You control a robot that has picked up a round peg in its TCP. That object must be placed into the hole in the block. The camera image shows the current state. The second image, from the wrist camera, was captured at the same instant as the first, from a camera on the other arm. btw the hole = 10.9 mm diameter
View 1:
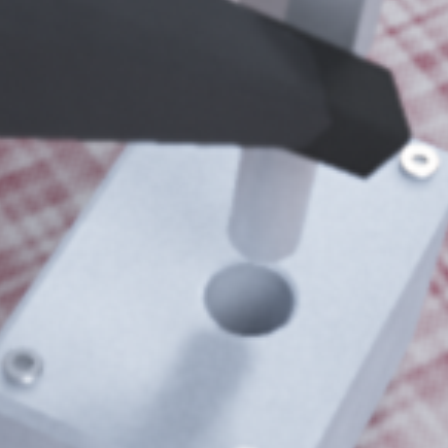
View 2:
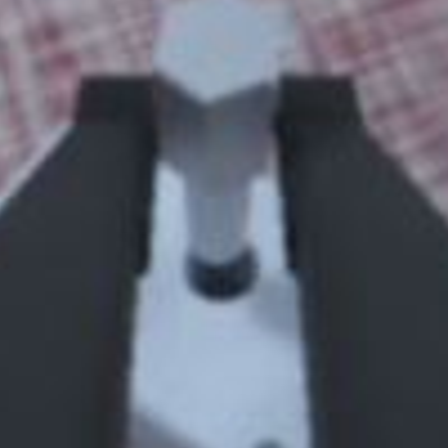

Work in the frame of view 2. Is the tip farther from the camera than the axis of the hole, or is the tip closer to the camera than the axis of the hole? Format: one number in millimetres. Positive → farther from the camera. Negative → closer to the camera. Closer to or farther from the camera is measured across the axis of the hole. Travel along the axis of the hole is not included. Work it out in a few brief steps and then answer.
View 2: tip at [217, 234], hole at [220, 266]
View 1: tip at [264, 232], hole at [249, 296]
Let g be the gap along the axis, d the offset away from view 2's camera, and s the offset to the right in view 2
s ≈ 0.0 mm
In view 2 it looks 4.3 mm out along the axis: 0.33 g + 0.94 d = 4.3
In view 1 it looks 7.3 mm out along the axis: 0.61 g + 0.35 d - 0.71 s = 7.3
Solving: g = 11.7 mm, d = 0.5 mm
Final answer: 0.5

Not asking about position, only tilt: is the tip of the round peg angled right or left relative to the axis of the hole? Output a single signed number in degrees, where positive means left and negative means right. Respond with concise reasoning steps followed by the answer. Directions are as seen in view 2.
Tip at [217, 234]
50 mm back along its center line: [216, 57]
If it were straight, that would be at [197, 57]
The difference has a component of 19.1 px right
At about 10.08 px/mm, that's 19.1 / 10.08 = 1.9 mm
Its top leans asin(1.9 / 50) = 2° that way, so its tip points left
Final answer: 2
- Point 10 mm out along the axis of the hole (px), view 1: [258, 243]
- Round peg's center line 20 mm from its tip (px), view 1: [287, 115]
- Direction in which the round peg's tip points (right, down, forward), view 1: [-0.04, 0.46, 0.89]
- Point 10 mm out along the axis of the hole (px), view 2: [218, 242]
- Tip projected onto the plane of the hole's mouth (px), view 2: [220, 262]
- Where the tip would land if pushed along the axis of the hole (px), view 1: [253, 295]
